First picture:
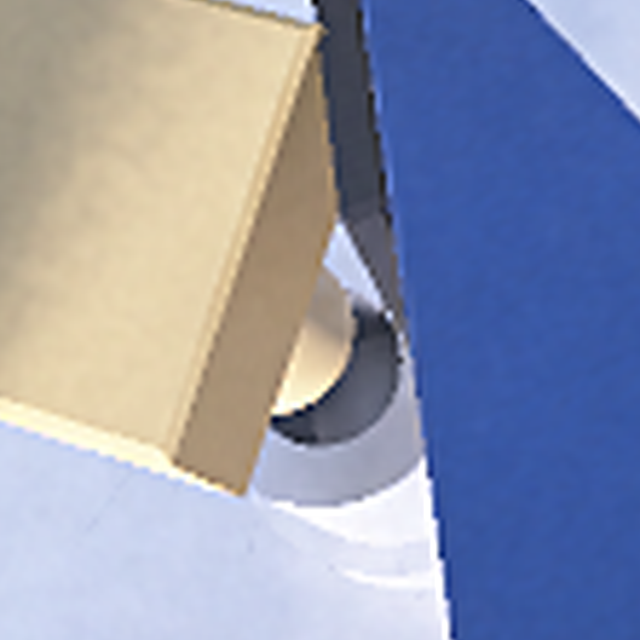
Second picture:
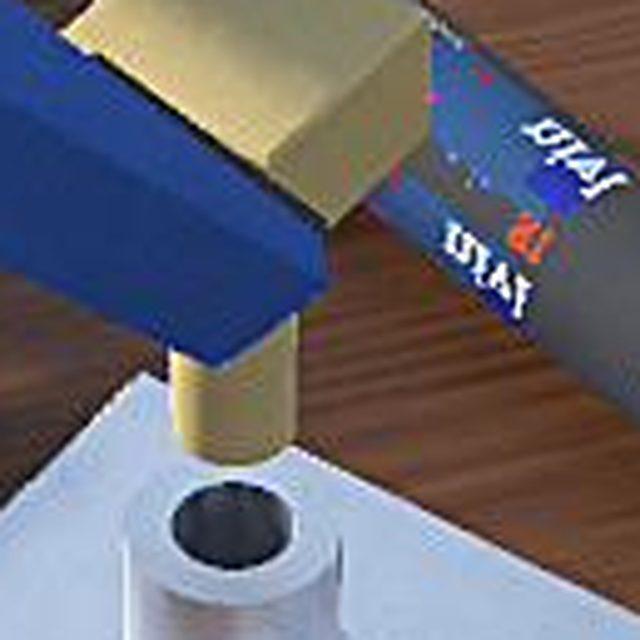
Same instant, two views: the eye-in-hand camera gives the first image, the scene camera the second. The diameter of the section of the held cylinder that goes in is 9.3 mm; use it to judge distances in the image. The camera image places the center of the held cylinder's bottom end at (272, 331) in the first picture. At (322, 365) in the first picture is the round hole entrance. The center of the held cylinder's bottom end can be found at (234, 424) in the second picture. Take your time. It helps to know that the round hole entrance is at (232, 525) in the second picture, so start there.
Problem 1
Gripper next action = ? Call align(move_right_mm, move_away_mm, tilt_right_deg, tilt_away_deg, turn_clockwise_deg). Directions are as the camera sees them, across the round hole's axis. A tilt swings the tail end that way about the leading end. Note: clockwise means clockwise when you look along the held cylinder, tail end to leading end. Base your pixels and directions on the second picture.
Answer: align(0.0, 0.0, 0, 0, 0)

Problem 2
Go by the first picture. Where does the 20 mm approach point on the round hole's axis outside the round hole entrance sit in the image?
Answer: (224, 298)

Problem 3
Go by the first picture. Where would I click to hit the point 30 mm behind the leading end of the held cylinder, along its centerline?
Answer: (95, 219)

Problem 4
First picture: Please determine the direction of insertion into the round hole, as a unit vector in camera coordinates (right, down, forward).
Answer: [0.31, 0.19, 0.93]

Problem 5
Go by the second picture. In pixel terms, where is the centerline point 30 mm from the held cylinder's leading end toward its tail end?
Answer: (233, 120)

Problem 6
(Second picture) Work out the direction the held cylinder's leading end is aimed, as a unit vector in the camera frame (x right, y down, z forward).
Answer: [0.01, 0.76, 0.65]

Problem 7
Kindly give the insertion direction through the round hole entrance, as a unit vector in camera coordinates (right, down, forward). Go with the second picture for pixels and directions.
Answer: [0.00, 0.76, 0.65]

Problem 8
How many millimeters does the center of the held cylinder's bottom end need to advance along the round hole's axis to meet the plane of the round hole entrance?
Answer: 10.7 mm

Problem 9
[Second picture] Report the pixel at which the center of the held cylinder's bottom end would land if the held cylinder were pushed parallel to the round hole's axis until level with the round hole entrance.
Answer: (233, 525)

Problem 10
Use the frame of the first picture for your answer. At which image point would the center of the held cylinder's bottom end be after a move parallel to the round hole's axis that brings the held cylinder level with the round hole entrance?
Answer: (322, 365)
